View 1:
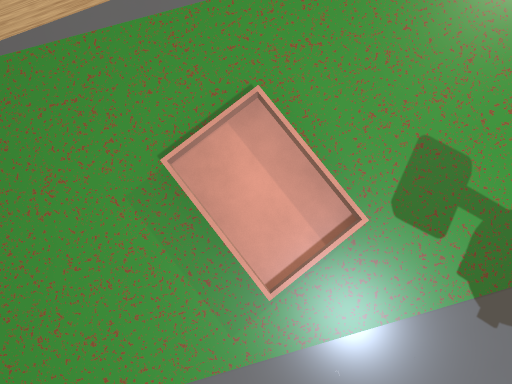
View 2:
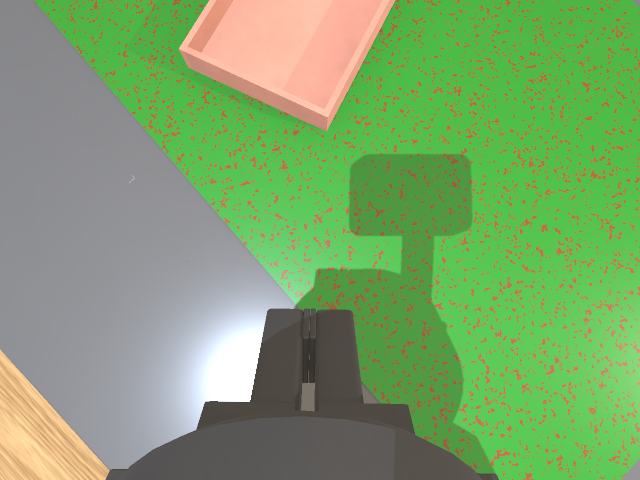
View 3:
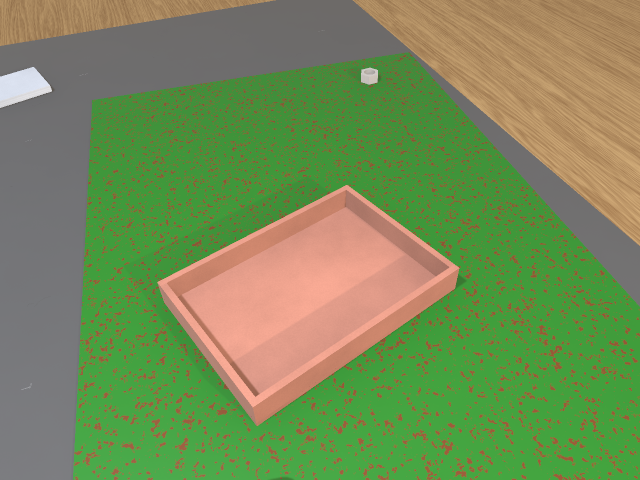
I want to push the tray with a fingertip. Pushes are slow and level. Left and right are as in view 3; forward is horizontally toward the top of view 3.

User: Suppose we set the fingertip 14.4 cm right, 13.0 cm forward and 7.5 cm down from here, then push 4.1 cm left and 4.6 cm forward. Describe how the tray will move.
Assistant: It slides along with almost no turn.

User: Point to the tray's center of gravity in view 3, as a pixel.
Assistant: [309, 289]
